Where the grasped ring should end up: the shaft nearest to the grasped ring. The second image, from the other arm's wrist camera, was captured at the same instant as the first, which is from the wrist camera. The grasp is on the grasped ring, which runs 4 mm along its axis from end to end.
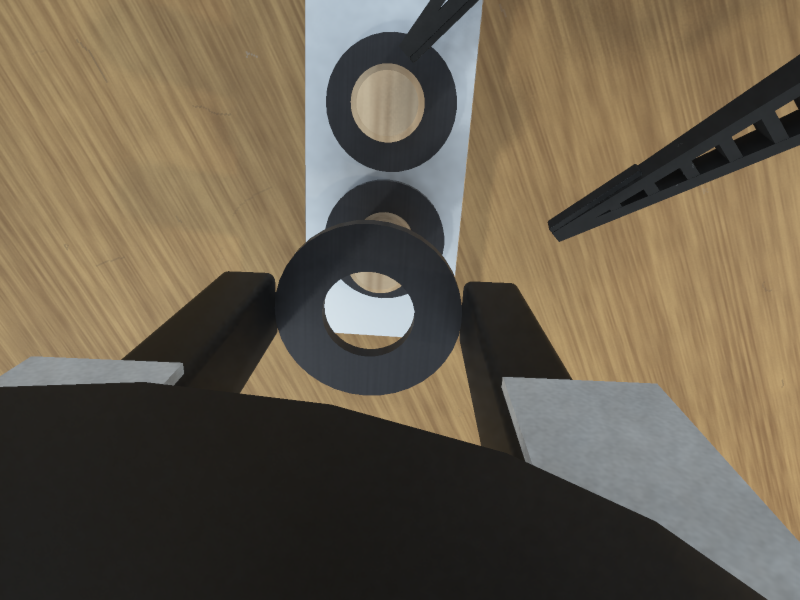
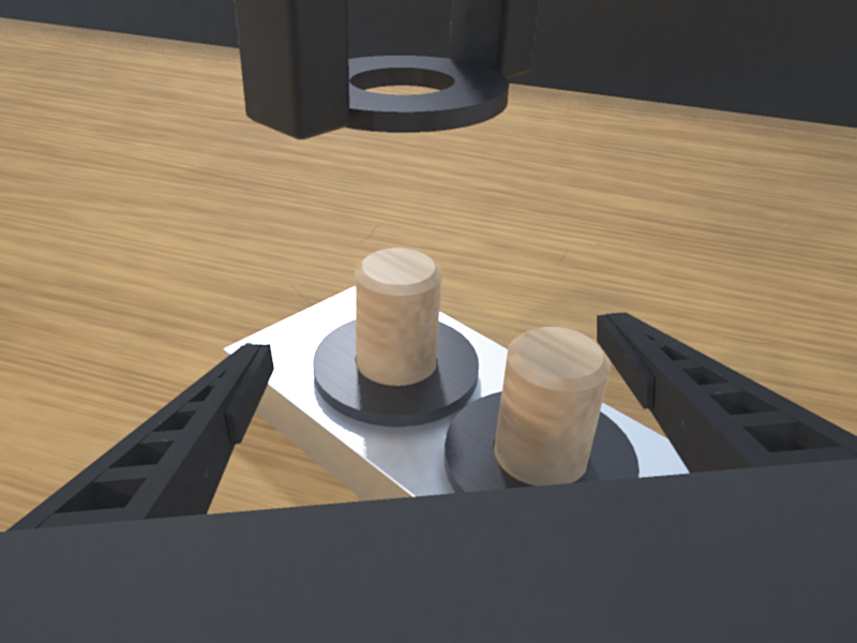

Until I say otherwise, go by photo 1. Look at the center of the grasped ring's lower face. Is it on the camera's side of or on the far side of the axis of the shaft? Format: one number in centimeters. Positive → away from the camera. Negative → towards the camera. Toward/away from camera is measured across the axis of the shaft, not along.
0.00

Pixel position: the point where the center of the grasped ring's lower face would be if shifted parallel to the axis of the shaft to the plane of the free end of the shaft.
[379, 263]

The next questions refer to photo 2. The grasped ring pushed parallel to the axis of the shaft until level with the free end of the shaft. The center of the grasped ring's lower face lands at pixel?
[398, 265]

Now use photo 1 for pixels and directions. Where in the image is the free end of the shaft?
[379, 263]

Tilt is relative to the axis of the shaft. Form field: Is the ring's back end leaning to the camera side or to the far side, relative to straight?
The back end leans 2.3° to the far side.

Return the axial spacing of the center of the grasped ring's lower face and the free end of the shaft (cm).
4.39

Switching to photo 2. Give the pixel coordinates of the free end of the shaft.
[398, 265]

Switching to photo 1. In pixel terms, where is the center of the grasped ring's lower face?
[369, 308]

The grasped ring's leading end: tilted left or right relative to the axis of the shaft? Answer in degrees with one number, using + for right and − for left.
-0.6

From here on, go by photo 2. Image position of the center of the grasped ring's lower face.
[402, 99]

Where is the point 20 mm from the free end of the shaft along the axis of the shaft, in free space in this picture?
[400, 195]

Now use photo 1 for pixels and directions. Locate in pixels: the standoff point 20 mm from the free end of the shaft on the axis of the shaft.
[375, 281]

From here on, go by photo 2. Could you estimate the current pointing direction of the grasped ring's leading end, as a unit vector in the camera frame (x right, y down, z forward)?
[-0.01, 0.84, 0.55]
